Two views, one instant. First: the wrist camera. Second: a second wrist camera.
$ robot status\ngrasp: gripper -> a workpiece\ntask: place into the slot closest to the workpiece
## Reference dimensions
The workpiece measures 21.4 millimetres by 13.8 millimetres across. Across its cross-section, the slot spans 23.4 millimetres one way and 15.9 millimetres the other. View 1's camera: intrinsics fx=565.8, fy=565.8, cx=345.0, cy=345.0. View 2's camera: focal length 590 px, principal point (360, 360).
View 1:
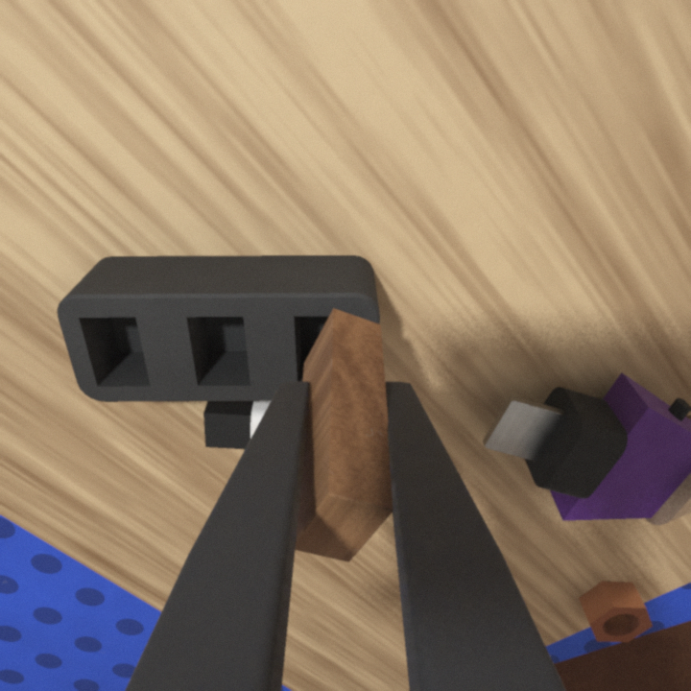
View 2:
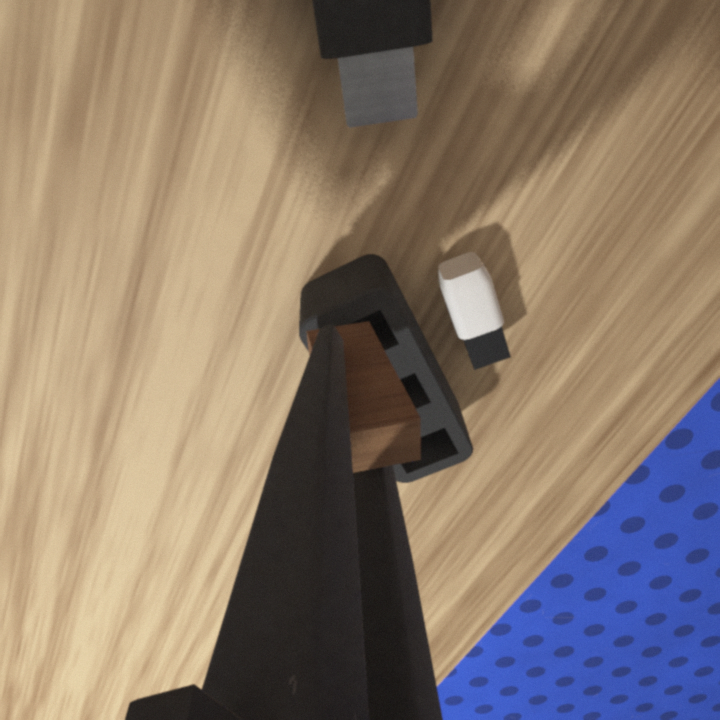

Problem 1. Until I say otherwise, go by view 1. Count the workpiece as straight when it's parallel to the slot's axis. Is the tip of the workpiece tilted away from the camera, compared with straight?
No

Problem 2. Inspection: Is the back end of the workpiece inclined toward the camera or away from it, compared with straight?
The back end is inclined 9.8° away from the camera.

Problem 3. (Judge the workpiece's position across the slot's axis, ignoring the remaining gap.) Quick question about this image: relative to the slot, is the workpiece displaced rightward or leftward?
It's displaced rightward.

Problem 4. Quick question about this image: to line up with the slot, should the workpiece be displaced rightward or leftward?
It should be displaced leftward.

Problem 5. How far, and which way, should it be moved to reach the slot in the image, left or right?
5.2 mm left

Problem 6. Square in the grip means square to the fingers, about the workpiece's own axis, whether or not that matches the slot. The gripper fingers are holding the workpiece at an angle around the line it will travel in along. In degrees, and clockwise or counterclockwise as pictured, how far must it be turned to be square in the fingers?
23.7 degrees, counterclockwise

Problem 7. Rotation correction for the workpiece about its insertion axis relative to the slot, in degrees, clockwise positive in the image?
-23.7

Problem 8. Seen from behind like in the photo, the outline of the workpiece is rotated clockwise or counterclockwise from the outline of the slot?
clockwise

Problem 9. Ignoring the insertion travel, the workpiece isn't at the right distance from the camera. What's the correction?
Move it farther from the camera.

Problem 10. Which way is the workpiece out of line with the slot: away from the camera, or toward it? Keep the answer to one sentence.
It is out of line toward the camera.
